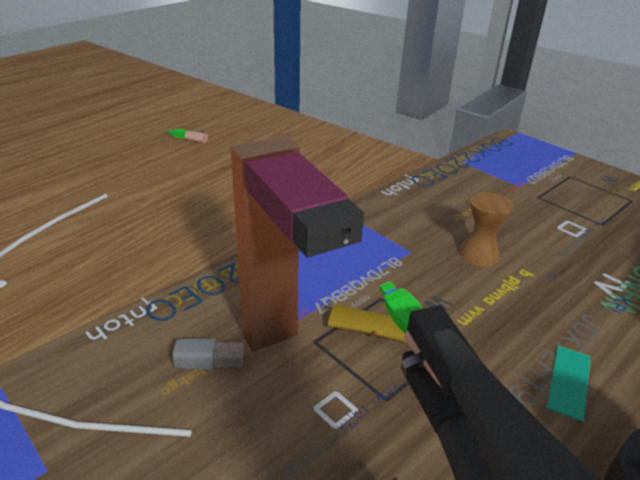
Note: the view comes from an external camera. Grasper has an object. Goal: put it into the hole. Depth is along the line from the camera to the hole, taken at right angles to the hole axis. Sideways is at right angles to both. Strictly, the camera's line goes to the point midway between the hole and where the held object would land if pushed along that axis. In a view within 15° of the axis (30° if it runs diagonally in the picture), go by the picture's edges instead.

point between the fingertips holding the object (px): (420, 337)
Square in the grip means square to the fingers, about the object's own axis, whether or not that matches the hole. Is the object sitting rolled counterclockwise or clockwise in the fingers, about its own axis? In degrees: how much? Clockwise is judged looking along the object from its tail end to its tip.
Can't tell exactly from this view: somewhere between 0.0° and 33.0° counterclockwise. I'd look again from closer, or from another side.
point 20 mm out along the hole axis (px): (375, 260)
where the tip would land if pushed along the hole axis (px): (333, 233)
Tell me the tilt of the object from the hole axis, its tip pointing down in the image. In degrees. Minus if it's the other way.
-4.8
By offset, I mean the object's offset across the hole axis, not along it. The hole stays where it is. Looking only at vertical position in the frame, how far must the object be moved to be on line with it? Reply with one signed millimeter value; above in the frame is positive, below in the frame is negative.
+3.9 mm
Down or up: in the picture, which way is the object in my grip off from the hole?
down
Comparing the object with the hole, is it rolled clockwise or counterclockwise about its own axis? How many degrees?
Can't tell exactly from this view: probably between 18.0° clockwise and 15.0° counterclockwise. I'd look again from closer, or from another side.
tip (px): (385, 285)
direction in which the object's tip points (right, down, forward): [-0.41, -0.56, 0.72]
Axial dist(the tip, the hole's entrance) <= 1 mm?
no
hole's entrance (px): (346, 231)
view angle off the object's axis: 52.4°
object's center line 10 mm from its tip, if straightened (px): (402, 303)
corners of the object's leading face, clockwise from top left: (379, 285), (390, 281), (390, 286), (380, 290)
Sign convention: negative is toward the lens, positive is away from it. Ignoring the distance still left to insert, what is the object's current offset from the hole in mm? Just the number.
-4.0
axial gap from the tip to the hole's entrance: 34.3 mm
